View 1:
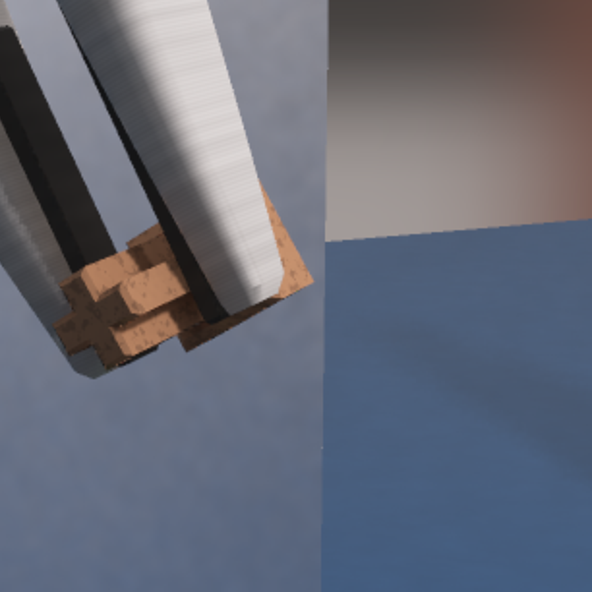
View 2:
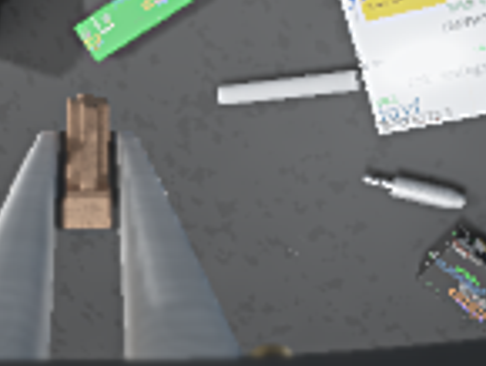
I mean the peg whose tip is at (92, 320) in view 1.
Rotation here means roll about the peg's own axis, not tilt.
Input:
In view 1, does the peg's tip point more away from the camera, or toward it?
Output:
toward
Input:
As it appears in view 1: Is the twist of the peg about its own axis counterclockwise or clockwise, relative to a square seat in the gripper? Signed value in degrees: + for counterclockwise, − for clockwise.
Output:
4
